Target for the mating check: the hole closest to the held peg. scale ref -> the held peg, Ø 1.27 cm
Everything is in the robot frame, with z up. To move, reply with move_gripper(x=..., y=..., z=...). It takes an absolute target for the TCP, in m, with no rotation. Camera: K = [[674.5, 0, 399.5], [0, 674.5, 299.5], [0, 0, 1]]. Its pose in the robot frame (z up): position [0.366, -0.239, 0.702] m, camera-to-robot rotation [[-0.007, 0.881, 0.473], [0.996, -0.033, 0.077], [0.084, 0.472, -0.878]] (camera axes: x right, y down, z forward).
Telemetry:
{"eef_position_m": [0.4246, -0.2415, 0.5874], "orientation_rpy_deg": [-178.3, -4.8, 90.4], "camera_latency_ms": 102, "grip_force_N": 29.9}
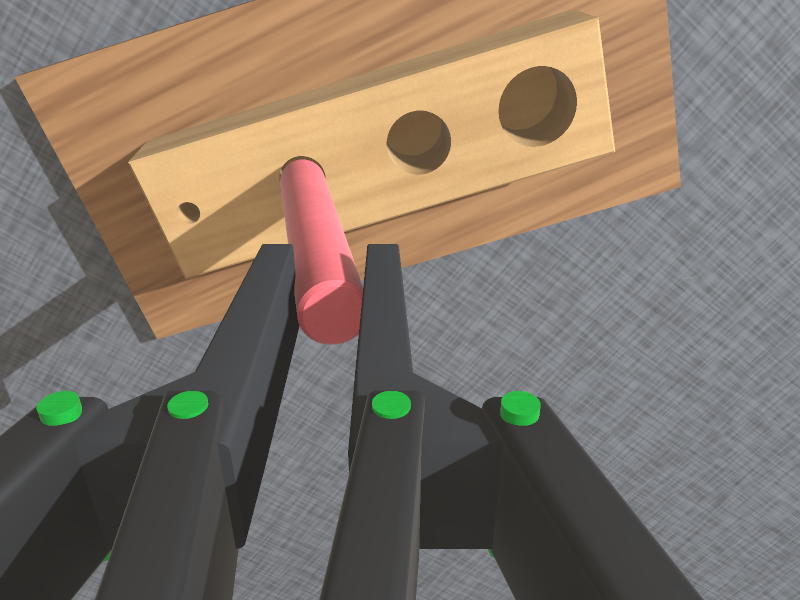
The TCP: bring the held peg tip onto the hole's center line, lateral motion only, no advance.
move_gripper(x=0.4245, y=-0.2416, z=0.5874)
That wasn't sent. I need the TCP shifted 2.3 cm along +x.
move_gripper(x=0.4476, y=-0.2415, z=0.5874)
